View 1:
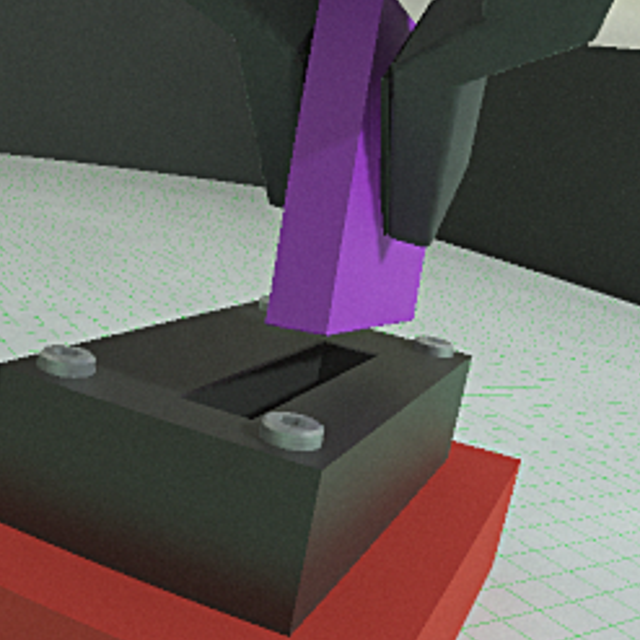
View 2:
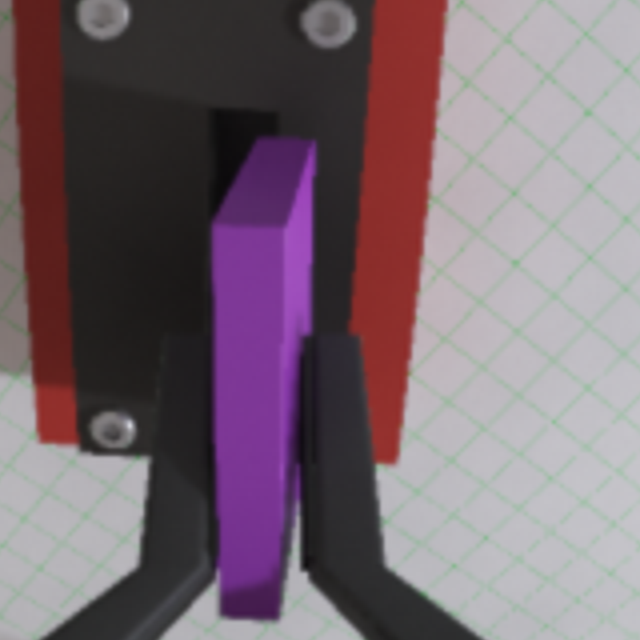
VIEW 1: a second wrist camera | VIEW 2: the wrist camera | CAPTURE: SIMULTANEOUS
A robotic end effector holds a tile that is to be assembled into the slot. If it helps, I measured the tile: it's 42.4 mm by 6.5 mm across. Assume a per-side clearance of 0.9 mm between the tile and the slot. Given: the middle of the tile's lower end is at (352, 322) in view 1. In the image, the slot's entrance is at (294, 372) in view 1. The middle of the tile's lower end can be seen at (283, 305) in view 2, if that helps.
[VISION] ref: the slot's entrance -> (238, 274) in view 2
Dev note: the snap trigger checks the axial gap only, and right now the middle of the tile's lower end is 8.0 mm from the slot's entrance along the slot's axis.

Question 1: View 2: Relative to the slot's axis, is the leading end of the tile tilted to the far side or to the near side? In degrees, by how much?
5° to the far side
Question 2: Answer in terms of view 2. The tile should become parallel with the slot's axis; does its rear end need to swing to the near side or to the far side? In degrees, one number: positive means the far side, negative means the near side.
5
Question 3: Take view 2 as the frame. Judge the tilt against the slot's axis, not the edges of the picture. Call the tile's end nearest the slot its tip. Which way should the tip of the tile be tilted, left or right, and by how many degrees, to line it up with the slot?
Left, 4 degrees
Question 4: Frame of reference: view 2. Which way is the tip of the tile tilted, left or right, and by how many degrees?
Right, 4 degrees
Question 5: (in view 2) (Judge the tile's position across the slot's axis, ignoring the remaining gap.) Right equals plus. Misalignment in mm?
6.1 mm
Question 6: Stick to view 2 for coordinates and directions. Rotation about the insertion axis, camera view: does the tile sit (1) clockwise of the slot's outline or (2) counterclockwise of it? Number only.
2
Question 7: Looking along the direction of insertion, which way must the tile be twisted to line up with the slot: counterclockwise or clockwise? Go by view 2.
clockwise
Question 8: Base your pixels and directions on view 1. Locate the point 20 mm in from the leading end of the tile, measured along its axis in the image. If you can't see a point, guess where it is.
(379, 158)
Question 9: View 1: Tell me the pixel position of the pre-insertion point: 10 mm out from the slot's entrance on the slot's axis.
(309, 294)
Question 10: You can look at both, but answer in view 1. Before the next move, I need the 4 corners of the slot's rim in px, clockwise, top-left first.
(180, 396), (324, 340), (377, 354), (251, 418)
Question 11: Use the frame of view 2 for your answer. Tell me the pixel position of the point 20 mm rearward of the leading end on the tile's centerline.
(266, 373)
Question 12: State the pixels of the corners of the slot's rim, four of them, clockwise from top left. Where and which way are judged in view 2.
(210, 109), (278, 112), (264, 418), (205, 415)
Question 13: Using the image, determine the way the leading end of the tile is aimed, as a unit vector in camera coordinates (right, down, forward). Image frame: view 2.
[0.11, -0.38, 0.92]
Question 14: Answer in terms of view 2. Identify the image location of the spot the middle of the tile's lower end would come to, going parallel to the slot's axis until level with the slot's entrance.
(285, 278)
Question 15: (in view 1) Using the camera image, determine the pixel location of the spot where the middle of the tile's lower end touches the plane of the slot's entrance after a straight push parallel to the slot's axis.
(339, 385)
